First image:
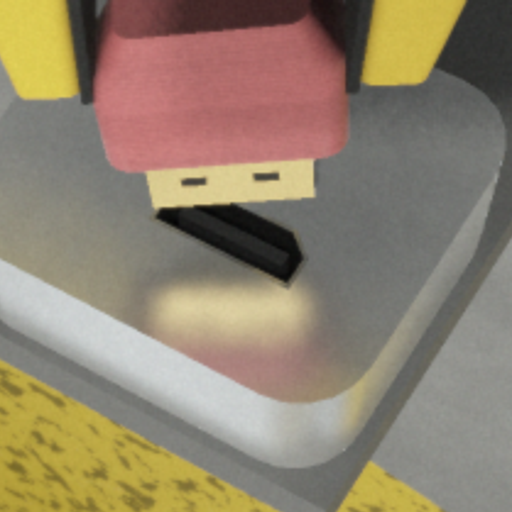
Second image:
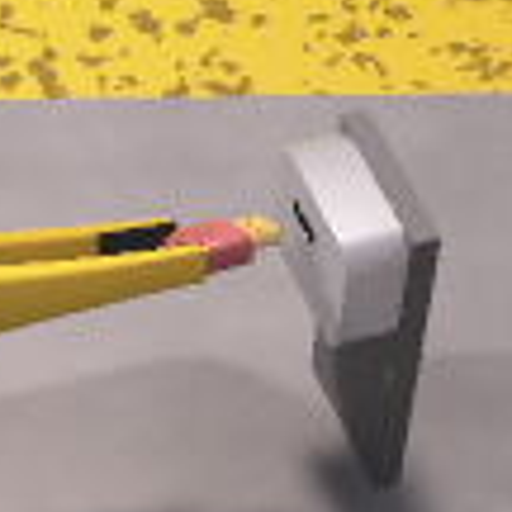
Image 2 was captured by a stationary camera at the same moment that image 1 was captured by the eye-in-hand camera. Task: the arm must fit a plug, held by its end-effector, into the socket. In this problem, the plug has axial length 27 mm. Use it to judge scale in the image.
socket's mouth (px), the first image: [233, 230]
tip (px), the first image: [233, 181]
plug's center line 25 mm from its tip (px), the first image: [211, 12]
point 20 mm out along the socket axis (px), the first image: [233, 113]
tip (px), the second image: [270, 230]
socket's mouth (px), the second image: [303, 221]
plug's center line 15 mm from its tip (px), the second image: [216, 245]
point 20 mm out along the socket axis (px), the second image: [229, 240]
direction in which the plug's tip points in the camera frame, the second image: [0.93, -0.27, 0.25]
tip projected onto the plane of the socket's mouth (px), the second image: [303, 222]
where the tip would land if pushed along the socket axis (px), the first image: [233, 230]
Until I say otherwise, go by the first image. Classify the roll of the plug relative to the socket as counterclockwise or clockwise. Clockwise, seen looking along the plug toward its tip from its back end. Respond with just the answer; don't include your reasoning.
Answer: counterclockwise
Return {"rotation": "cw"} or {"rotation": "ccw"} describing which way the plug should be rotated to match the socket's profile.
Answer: {"rotation": "cw"}
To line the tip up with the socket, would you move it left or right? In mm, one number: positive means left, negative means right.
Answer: 0
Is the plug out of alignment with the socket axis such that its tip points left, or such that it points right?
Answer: right
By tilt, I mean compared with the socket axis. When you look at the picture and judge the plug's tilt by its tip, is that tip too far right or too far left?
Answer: The tip is too far right.
